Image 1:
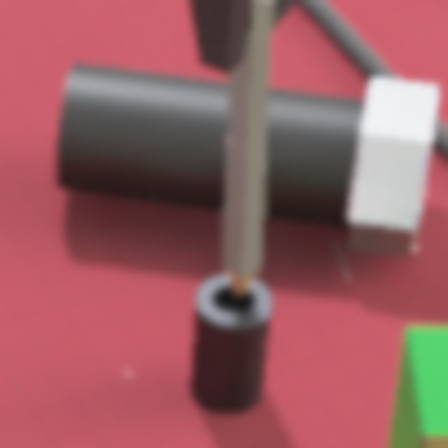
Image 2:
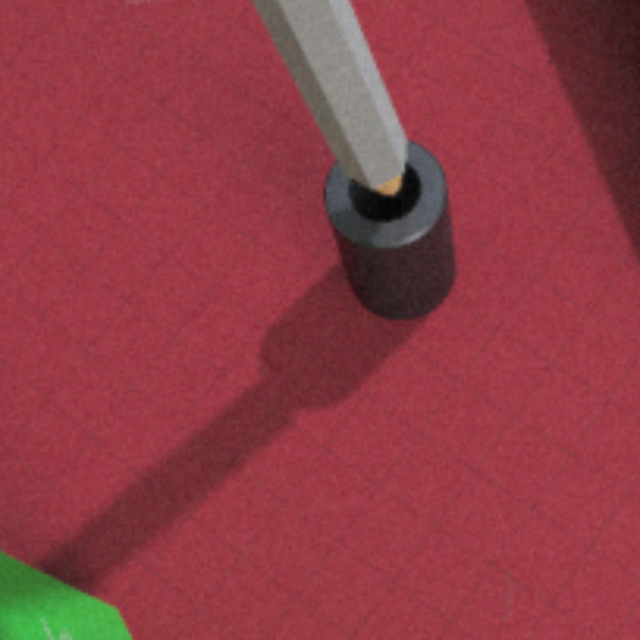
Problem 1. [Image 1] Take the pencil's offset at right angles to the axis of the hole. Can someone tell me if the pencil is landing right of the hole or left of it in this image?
It's landing right of it.
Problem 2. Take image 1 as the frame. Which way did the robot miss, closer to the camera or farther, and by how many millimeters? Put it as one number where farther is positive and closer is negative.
+0.6 mm
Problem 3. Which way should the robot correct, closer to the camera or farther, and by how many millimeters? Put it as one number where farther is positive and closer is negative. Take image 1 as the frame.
-0.6 mm
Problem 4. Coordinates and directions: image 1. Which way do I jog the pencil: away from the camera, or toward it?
toward
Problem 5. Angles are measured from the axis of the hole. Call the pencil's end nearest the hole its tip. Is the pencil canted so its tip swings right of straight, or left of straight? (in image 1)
Right
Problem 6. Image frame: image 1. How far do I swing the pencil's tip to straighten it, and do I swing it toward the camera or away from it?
7°, toward the camera
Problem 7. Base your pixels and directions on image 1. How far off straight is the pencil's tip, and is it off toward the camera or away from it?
7°, away from the camera
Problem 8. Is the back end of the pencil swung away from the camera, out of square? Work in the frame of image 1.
No
